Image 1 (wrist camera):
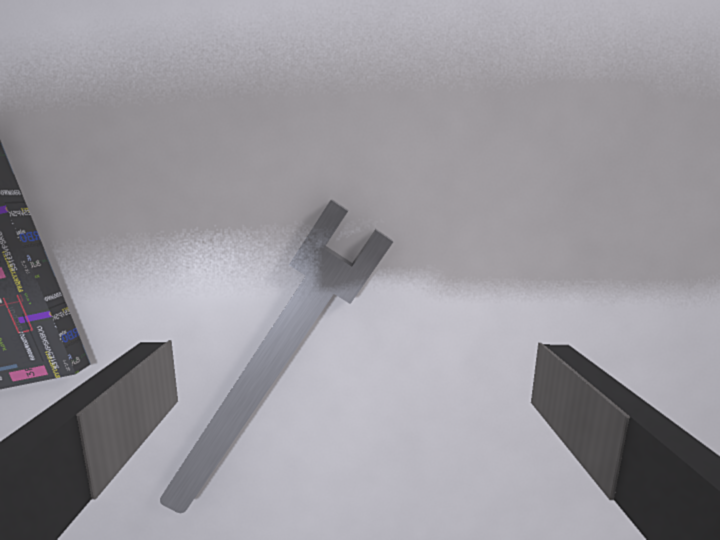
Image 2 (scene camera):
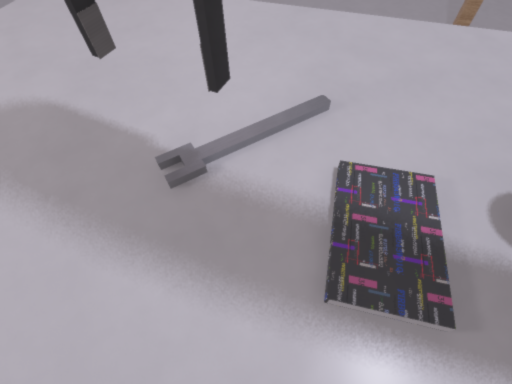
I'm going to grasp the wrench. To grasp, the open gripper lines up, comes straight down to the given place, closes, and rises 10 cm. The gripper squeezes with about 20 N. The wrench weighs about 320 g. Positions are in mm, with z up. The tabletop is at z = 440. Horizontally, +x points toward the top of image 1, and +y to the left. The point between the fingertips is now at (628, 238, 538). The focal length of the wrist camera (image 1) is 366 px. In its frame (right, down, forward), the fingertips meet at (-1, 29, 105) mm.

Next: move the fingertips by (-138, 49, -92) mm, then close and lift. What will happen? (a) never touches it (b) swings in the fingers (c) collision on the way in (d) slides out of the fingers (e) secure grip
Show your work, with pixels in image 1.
Open fingertips: (191, 505) and (360, 505)
Their height above the table: 6 mm
Way in: a finger hits the wrench at (187, 497).
Answer: c

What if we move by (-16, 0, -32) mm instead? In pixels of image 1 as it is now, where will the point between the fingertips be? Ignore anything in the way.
(354, 369)

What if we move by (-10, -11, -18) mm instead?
(388, 371)
